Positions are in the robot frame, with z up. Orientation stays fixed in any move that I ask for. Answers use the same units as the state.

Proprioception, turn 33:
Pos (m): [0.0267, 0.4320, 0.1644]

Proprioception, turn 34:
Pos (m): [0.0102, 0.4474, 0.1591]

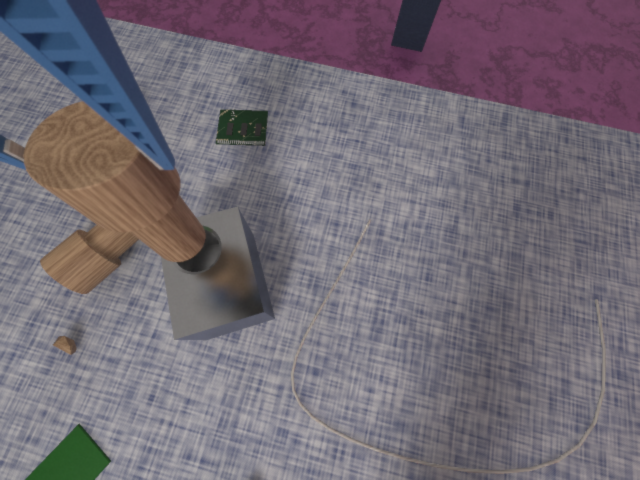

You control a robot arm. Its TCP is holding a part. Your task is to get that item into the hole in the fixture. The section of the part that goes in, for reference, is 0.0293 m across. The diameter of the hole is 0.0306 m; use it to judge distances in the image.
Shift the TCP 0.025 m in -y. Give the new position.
[0.0102, 0.4224, 0.1591]

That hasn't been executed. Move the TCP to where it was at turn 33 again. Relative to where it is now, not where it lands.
[0.0165, -0.0154, 0.0053]
